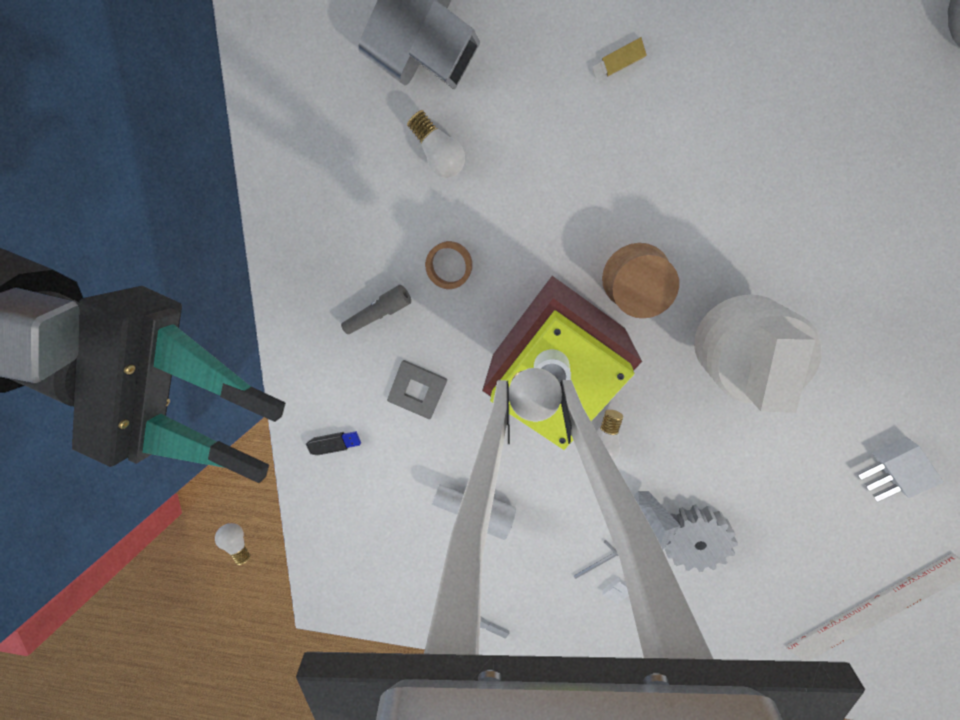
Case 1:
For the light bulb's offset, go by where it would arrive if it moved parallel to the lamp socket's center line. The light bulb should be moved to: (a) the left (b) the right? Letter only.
b
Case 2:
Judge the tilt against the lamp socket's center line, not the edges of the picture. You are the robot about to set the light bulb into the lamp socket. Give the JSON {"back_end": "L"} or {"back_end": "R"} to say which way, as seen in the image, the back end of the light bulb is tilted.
{"back_end": "R"}
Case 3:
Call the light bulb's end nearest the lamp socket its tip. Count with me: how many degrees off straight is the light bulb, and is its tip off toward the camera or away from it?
15.0 degrees, away from the camera.
